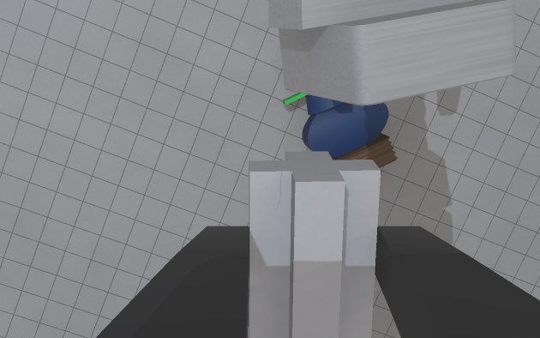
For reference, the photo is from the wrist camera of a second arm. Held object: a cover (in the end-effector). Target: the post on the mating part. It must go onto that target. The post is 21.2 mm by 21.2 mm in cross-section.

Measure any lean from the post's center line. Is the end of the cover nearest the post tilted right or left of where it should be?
right
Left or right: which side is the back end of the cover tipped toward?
Left
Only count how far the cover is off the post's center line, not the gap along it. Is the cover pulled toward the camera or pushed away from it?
pushed
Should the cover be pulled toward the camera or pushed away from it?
pulled
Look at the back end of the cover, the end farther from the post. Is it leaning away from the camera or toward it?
Toward it
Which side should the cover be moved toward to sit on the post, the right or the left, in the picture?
left
